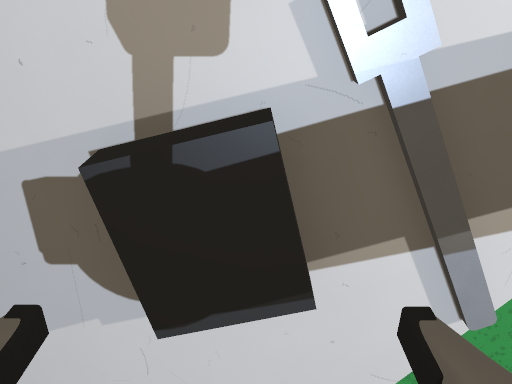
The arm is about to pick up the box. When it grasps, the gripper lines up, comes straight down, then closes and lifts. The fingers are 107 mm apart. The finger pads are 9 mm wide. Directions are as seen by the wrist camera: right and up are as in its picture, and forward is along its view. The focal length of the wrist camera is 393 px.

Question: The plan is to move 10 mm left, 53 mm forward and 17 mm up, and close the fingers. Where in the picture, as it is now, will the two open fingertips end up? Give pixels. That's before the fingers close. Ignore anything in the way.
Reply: (87, 241) and (330, 242)

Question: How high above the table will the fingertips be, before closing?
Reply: 26 mm

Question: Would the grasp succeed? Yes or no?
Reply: No
